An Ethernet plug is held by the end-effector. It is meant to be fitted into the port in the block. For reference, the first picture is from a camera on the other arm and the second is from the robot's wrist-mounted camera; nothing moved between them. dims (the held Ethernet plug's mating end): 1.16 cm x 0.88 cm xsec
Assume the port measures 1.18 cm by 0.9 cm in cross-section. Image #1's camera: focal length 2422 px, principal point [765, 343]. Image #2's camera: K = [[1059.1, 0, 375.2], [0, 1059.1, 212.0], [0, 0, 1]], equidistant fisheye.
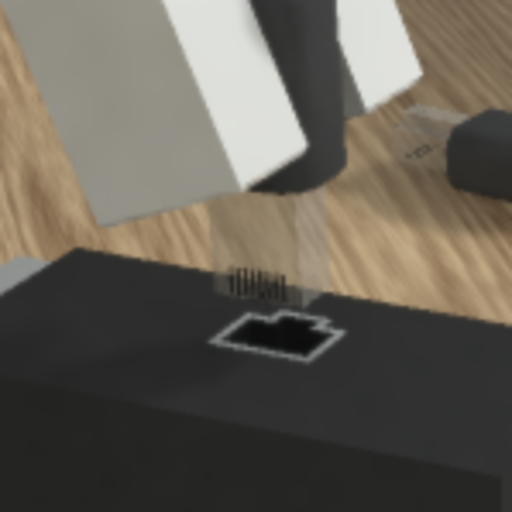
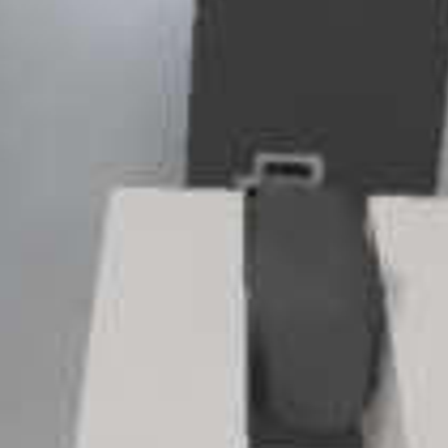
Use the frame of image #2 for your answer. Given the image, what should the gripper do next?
It's lined up and straight, so guide it straight in.

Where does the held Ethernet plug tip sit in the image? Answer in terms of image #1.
[273, 291]

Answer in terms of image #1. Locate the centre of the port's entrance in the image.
[277, 337]

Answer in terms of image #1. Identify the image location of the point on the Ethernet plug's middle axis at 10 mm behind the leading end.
[267, 212]

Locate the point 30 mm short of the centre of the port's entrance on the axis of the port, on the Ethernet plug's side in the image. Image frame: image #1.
[255, 99]

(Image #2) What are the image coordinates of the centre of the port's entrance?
[285, 205]

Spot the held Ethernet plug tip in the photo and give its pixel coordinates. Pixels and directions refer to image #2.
[289, 219]

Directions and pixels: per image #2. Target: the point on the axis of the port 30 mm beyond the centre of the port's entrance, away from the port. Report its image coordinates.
[310, 289]

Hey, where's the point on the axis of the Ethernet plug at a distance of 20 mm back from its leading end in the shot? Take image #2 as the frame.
[300, 276]

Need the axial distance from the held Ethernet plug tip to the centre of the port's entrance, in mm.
6.0

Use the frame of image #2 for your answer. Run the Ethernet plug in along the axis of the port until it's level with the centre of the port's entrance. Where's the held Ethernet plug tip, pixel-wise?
[285, 205]

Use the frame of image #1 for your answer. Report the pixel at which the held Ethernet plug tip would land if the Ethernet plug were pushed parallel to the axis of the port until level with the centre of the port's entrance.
[277, 337]
